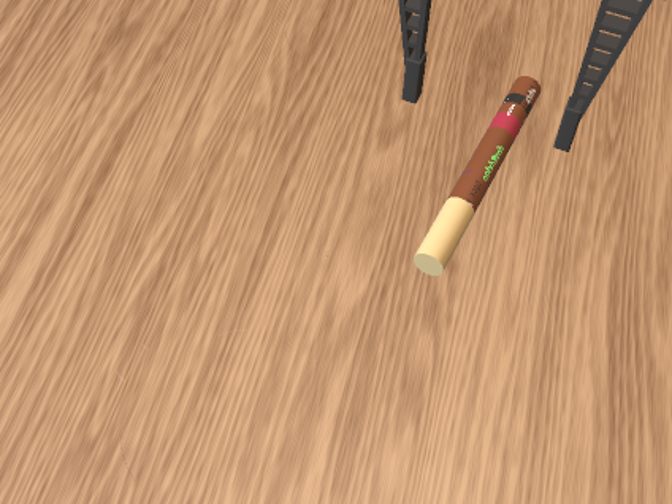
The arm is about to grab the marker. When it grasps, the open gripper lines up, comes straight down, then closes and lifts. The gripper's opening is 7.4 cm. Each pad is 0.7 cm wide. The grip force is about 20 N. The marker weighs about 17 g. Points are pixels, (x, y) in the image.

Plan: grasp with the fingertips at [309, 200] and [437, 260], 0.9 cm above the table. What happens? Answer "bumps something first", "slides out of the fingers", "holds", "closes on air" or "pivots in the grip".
bumps something first
